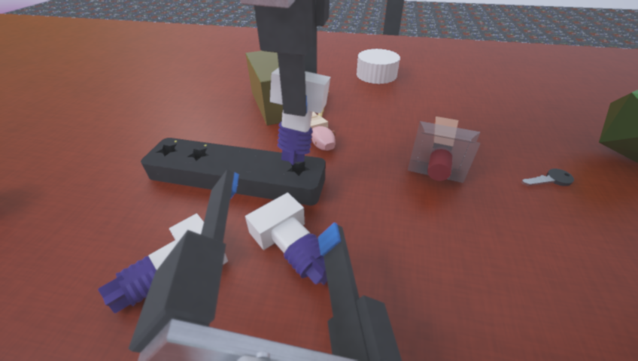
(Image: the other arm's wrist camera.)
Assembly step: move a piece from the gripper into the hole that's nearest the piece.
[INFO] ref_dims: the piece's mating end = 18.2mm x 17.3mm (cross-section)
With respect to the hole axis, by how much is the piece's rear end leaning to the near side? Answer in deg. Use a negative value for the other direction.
-5
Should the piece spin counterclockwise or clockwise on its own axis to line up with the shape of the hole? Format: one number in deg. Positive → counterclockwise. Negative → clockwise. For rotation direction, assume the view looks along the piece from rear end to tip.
+1
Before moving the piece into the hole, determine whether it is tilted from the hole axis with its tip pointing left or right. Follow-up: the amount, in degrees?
left, 9 degrees
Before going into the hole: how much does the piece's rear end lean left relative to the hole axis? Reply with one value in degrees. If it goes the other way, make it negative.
-9
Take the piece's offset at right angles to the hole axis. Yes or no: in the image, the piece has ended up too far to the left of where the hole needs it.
Yes
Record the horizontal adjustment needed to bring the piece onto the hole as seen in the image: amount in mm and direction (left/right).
4.2 mm right
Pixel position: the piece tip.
[292, 158]
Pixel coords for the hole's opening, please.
[298, 168]
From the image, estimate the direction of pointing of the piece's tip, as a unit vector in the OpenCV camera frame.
[-0.14, 0.79, 0.59]
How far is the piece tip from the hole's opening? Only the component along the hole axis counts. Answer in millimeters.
9.4 mm
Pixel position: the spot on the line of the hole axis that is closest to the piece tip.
[297, 159]
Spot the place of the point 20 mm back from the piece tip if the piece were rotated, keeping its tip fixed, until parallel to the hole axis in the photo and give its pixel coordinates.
[290, 138]
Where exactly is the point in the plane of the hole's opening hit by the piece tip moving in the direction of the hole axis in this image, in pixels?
[293, 167]
